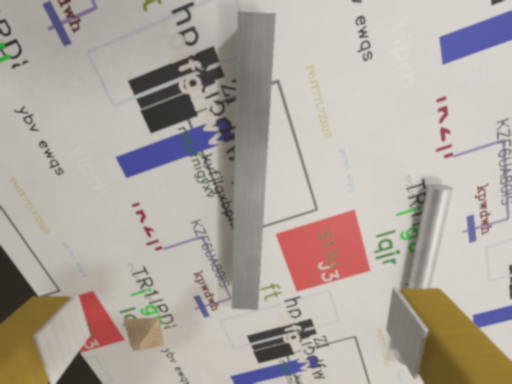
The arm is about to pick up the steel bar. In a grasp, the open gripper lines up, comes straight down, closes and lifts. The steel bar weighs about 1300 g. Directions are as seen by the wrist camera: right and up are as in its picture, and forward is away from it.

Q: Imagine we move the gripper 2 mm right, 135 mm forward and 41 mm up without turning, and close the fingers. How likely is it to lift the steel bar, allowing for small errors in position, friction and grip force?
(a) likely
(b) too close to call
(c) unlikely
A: a
